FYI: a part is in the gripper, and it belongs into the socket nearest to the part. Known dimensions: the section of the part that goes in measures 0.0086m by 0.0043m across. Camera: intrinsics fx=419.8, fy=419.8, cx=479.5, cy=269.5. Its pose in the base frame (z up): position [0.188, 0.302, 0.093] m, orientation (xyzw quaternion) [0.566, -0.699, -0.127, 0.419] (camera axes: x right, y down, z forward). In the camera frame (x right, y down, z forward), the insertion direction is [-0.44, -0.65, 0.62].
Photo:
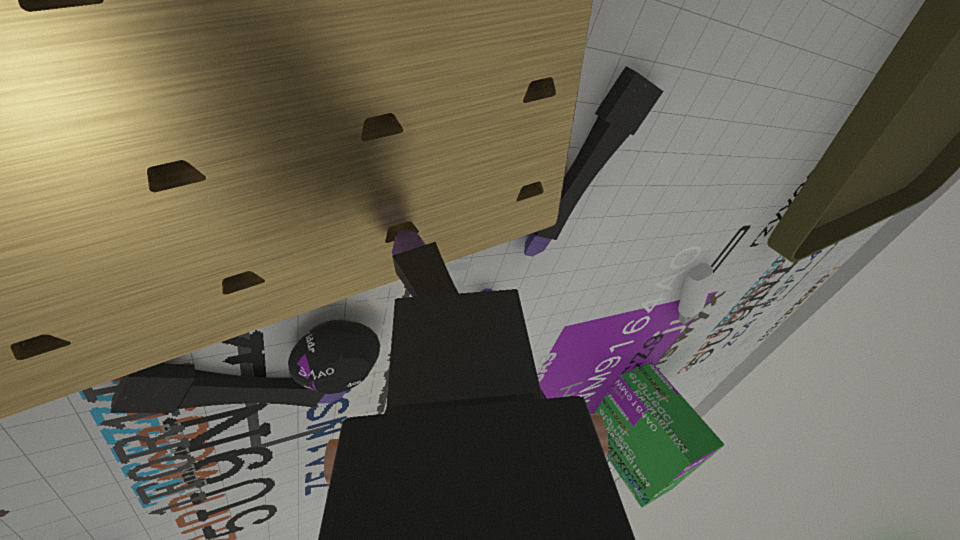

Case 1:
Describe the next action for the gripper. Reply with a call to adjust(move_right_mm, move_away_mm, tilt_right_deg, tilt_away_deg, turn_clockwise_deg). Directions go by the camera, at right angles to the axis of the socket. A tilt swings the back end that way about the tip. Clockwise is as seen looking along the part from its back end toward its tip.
adjust(0.0, 0.0, 0, 0, 0)

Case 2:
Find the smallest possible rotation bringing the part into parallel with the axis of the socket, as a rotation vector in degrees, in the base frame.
[0, 0, 0]

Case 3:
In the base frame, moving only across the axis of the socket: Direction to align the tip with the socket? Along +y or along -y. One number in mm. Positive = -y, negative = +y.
0.0

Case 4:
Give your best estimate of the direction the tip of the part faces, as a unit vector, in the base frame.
[0.00, 0.00, -1.00]

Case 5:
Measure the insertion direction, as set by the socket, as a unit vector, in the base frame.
[0.00, 0.00, -1.00]

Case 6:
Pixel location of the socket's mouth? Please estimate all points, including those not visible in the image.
(401, 231)

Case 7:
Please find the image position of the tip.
(402, 233)

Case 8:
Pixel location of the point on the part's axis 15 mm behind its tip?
(423, 272)

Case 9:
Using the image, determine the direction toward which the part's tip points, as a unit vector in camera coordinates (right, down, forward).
[-0.44, -0.65, 0.62]

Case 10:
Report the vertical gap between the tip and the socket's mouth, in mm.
0.8

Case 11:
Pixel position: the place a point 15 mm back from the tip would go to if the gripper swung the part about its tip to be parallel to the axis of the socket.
(423, 272)

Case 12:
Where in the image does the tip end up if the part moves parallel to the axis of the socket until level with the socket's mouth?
(401, 231)

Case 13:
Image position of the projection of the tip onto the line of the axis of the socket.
(402, 233)
